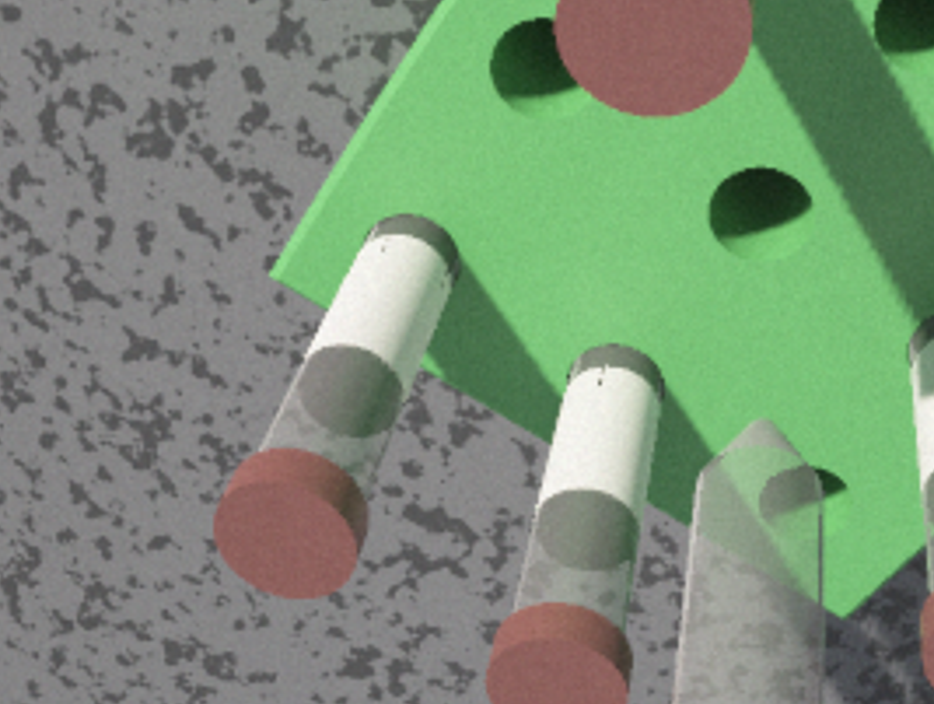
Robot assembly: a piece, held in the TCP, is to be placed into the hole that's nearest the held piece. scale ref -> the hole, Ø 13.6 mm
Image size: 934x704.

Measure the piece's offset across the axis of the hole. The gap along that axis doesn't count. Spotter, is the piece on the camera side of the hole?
No
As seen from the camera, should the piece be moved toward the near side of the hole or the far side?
near
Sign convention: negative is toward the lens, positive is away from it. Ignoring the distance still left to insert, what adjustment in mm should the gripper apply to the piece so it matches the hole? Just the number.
-5.4
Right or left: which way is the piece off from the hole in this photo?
It's off to the right.
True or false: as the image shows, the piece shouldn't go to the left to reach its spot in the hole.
False
